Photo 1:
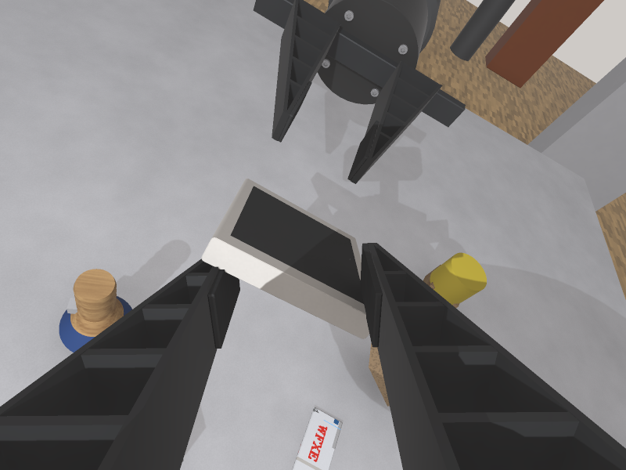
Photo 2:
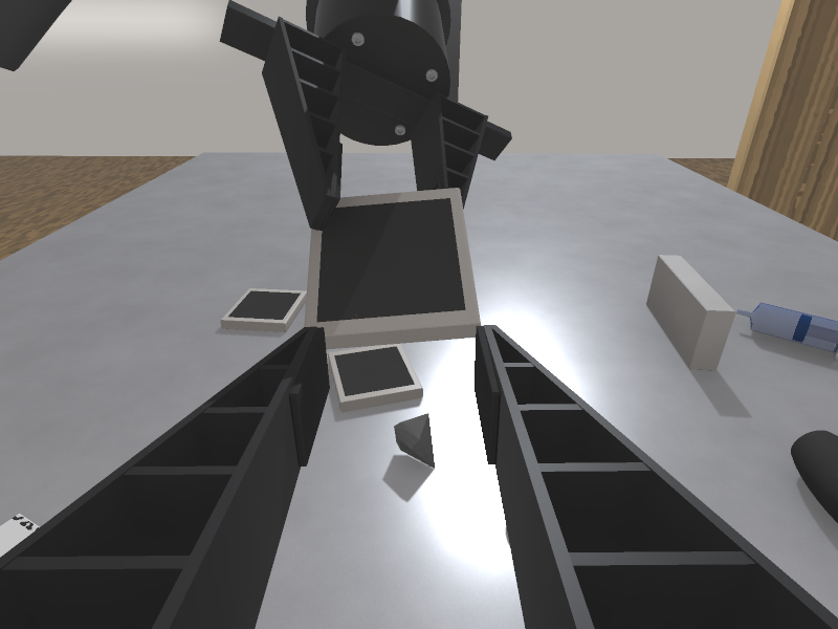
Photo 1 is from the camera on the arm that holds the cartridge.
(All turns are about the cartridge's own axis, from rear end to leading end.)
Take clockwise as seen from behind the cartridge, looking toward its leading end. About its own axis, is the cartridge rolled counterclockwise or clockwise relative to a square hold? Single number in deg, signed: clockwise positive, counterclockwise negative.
31

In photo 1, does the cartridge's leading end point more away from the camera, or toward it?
Away
